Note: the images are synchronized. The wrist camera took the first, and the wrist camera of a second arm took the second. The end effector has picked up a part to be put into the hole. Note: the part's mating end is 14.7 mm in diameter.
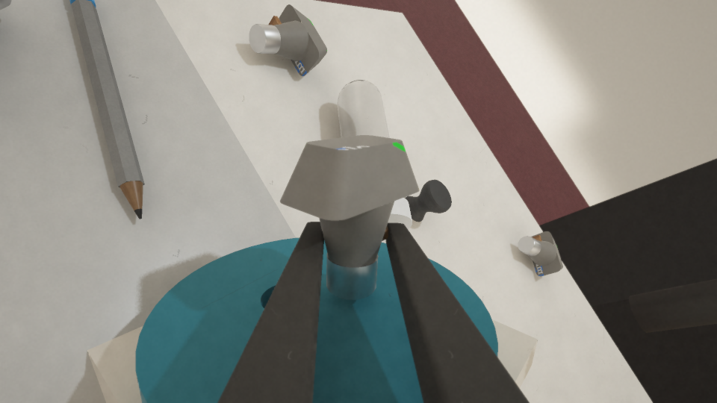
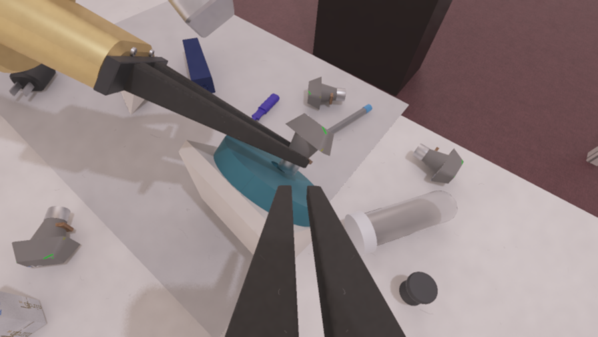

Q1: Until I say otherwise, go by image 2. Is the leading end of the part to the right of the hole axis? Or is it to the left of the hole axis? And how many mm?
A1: 5.1 mm right
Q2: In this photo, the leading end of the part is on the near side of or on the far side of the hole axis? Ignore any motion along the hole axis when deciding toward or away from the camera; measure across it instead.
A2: Near side
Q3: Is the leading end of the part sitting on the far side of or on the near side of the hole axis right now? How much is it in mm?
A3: 17.5 mm to the near side
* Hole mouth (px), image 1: (289, 297)
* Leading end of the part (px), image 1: (351, 286)
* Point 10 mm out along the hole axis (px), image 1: (288, 267)
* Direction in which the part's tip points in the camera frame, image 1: [-0.04, 0.95, 0.31]
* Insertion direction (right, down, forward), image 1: [-0.04, 0.95, 0.31]
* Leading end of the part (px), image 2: (285, 170)
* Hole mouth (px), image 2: (279, 167)
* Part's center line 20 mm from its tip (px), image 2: (301, 149)
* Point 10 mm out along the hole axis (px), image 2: (286, 157)
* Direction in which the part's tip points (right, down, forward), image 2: [-0.58, 0.79, 0.18]
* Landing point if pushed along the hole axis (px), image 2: (282, 175)
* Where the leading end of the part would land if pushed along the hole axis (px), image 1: (350, 299)
